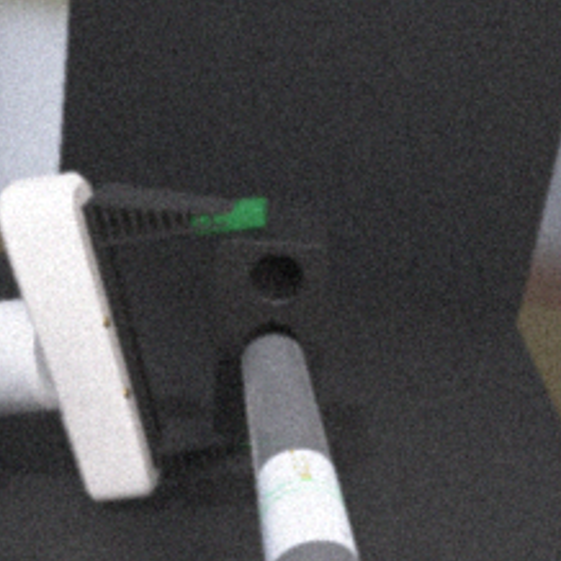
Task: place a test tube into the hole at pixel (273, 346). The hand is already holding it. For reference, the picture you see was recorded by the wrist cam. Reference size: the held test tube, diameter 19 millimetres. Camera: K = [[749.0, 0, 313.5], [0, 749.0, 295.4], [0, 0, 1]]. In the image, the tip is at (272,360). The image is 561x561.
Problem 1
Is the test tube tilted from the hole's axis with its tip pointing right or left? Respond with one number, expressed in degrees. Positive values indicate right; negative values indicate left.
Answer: -8
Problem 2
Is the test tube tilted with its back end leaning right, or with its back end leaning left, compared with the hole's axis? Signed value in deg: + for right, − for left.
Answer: +8
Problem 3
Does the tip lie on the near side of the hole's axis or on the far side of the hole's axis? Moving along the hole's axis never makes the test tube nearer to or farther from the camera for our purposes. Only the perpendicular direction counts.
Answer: Near side
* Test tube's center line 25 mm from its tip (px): (281,405)
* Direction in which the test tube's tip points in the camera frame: [-0.15, -0.43, 0.89]
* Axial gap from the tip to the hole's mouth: 6.4 cm
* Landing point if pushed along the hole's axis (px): (280,278)
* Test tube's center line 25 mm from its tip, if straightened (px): (268,405)
